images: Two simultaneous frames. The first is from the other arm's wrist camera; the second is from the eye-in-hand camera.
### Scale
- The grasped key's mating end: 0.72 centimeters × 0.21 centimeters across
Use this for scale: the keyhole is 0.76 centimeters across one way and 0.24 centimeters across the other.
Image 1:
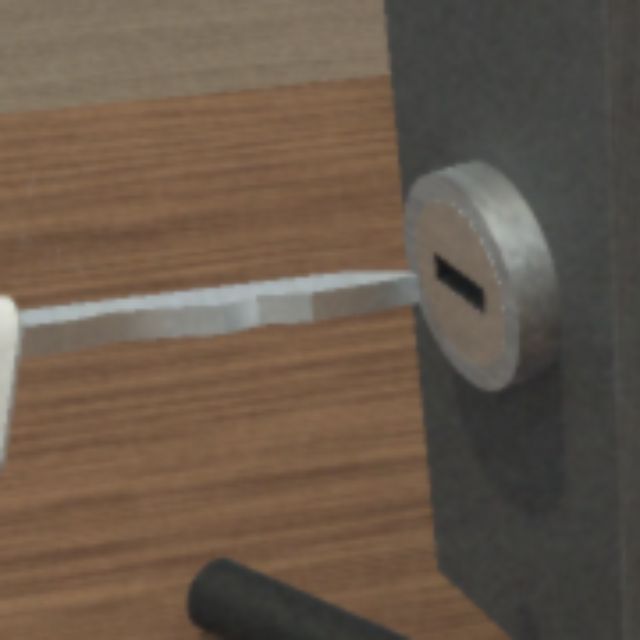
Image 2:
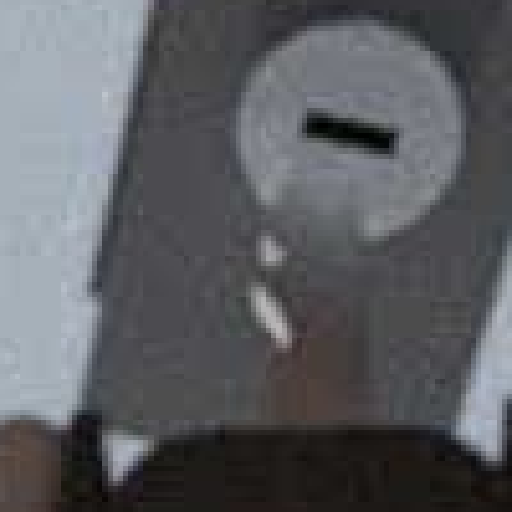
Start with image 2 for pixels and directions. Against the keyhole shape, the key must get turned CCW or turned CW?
CW
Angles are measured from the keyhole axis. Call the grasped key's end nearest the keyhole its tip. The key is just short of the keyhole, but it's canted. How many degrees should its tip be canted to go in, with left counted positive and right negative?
+3.1°
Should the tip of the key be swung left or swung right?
It should be swung left.
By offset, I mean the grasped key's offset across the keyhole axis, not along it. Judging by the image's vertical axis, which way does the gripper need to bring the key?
Up
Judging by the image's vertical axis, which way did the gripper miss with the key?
Down
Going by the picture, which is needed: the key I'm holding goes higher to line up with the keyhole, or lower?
higher
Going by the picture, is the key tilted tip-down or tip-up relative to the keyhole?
tip-up
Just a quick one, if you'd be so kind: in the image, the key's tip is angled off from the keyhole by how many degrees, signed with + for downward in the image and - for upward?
-10.4°
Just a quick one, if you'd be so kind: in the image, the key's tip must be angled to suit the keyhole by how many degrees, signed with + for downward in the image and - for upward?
+10.4°
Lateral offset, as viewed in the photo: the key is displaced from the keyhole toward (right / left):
Left
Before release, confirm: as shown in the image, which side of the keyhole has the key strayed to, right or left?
Left
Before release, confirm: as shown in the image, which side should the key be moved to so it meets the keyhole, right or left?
Right
